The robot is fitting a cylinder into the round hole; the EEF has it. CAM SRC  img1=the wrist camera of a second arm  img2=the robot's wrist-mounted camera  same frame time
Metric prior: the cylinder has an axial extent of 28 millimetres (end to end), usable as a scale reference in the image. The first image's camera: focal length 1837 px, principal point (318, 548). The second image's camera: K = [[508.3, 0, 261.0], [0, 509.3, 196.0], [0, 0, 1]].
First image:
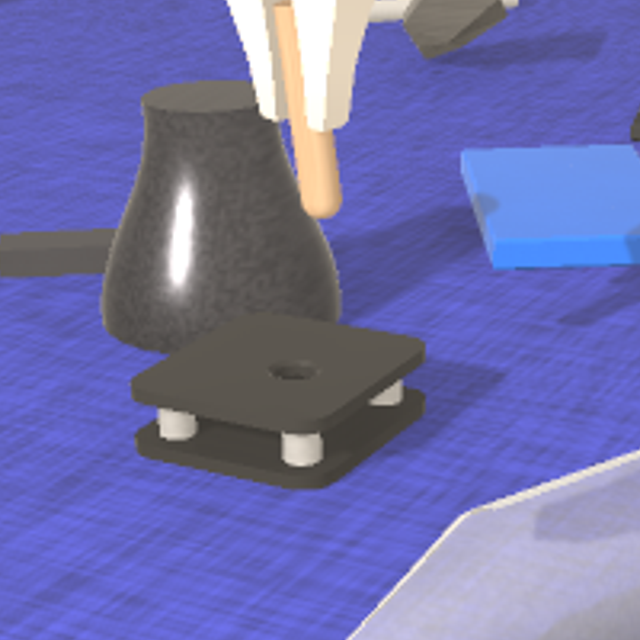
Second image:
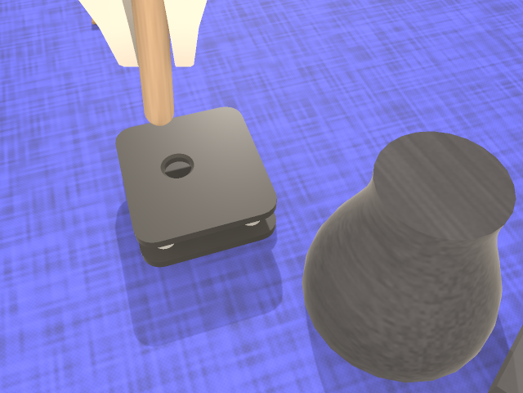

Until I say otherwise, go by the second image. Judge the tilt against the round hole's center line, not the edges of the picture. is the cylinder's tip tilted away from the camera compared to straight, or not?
no
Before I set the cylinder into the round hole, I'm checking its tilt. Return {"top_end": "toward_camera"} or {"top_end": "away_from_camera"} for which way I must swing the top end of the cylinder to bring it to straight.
{"top_end": "toward_camera"}
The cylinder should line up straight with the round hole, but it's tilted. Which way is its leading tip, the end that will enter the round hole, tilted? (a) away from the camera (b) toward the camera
b
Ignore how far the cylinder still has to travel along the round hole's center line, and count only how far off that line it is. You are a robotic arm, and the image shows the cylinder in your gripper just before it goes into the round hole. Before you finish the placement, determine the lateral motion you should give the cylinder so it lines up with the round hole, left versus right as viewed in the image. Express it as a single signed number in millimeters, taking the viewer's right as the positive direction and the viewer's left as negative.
+2 mm
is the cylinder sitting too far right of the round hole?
no
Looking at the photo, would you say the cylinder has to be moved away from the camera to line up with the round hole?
Yes
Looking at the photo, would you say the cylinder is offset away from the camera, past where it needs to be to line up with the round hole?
No
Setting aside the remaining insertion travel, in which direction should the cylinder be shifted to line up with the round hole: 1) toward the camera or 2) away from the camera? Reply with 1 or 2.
2
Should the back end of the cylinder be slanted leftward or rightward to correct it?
It should be slanted leftward.
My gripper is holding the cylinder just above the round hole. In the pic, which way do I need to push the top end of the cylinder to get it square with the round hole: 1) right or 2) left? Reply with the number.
2
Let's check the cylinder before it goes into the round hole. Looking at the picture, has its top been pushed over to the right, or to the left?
Right
